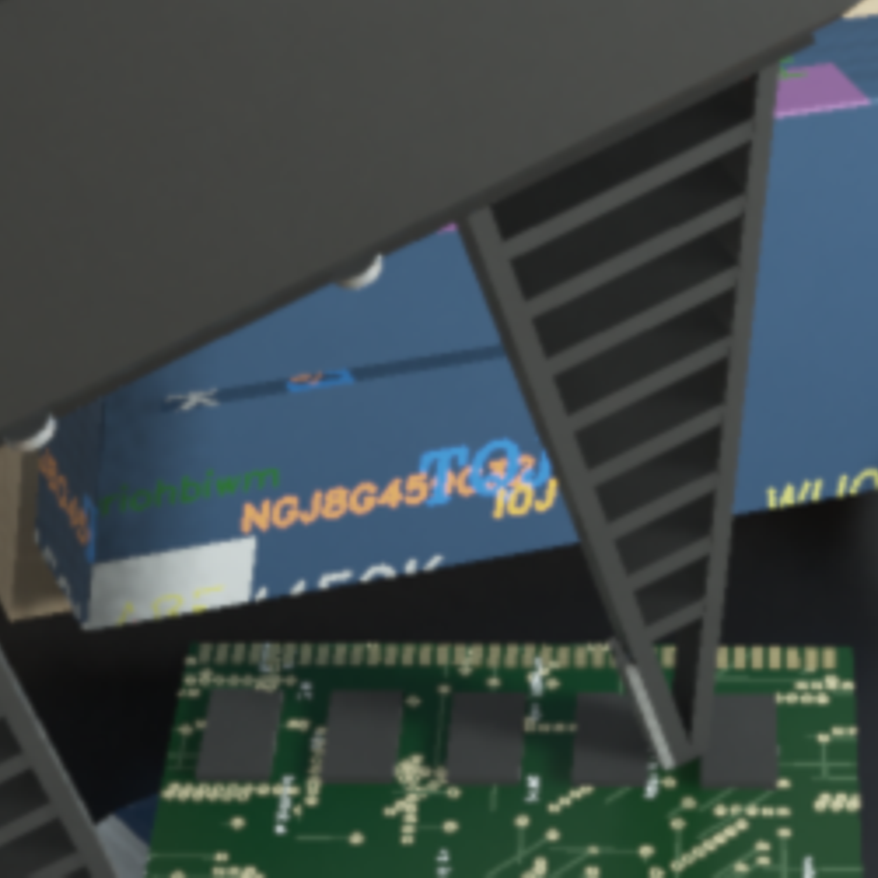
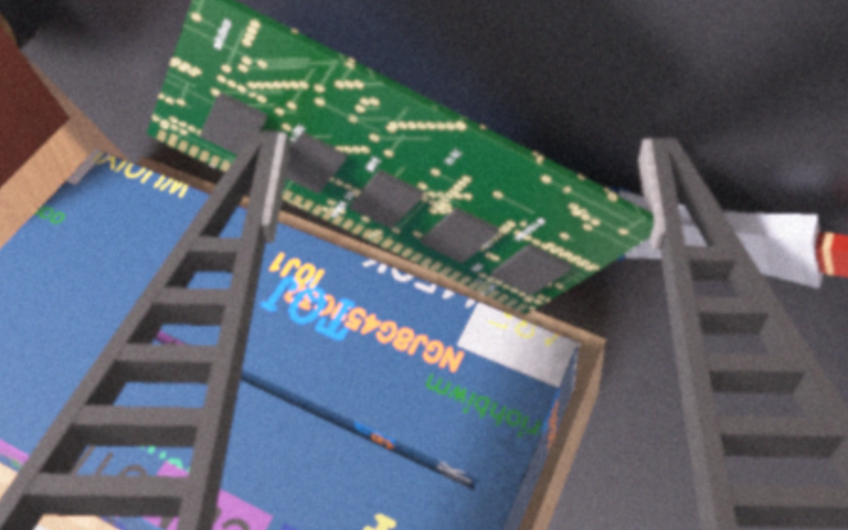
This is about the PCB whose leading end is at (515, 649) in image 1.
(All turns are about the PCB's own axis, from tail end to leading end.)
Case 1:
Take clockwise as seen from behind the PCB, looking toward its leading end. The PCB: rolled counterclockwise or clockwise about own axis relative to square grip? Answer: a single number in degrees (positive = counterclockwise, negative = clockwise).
-16

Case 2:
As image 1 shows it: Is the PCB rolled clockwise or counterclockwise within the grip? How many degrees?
Clockwise, 16 deg

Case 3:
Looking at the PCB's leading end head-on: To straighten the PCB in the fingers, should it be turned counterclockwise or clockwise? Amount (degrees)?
Clockwise, 16 deg

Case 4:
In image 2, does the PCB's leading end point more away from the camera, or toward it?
Away

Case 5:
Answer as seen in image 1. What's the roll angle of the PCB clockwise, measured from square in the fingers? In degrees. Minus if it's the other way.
16
